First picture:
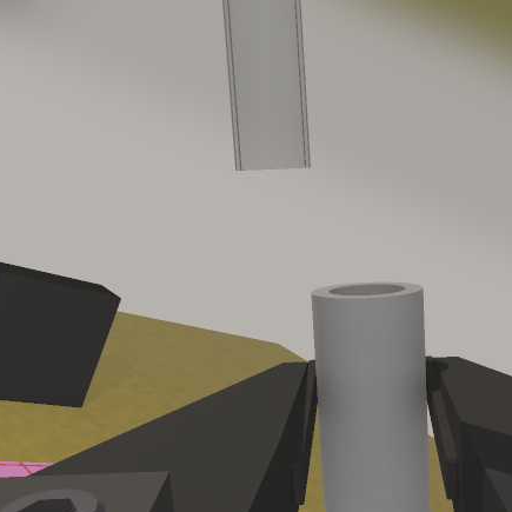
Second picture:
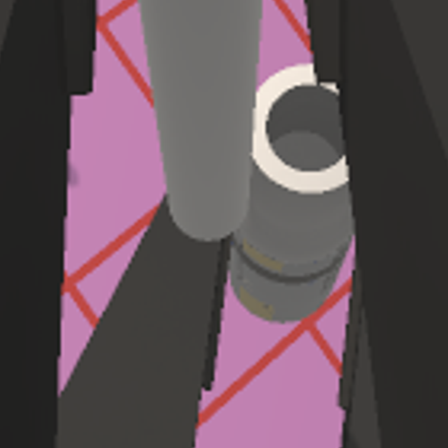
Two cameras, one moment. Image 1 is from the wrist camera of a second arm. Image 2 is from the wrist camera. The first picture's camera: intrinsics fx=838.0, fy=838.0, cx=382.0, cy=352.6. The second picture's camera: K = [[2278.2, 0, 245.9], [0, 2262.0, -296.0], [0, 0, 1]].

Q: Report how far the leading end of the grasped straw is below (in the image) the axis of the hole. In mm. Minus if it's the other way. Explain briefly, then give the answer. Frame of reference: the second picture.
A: Tip at (208, 200), hole at (310, 127)
Gap along the axis ≈ 15.6 mm
Pushed straight in, it lands at (209, 221)
Its miss has a component of 94.1 px toward the bottom of the picture
Scale that way ≈ 9.04 px/mm
Offset = 94.1 / 9.04 = 10.4 mm
Answer: 10.4
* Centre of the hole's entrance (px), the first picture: (367, 289)
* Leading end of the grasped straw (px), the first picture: (273, 169)
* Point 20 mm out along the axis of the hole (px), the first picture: (359, 129)
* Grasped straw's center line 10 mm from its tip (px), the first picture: (266, 74)
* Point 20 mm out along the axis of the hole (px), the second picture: (317, 93)
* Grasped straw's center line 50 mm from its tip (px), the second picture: (205, 110)
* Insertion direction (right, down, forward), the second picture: [-0.01, 0.36, 0.93]
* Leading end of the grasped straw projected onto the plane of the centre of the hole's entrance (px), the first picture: (282, 307)
